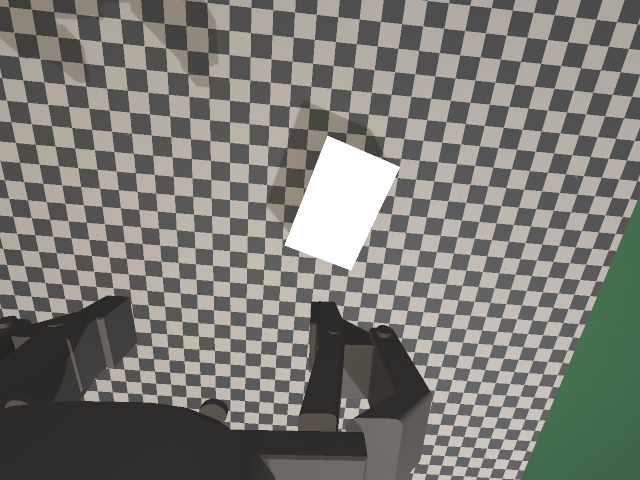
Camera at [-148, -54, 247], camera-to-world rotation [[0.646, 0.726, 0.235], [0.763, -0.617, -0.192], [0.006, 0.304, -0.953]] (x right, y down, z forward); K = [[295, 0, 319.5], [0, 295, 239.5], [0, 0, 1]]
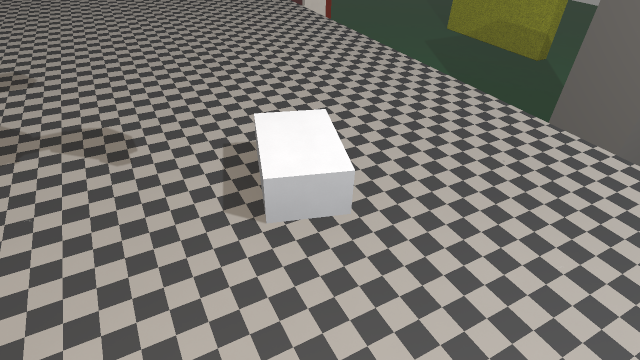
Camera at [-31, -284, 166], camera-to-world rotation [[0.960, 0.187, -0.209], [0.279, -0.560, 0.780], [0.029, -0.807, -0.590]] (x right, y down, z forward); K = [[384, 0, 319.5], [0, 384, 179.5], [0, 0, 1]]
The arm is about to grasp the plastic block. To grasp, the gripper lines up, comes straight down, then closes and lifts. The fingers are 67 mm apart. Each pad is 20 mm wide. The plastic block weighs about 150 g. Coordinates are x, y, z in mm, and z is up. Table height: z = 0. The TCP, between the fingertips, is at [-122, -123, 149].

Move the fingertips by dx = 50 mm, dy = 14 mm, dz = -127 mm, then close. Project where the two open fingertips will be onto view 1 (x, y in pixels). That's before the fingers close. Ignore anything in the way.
[285, 263] and [366, 265]

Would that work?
No
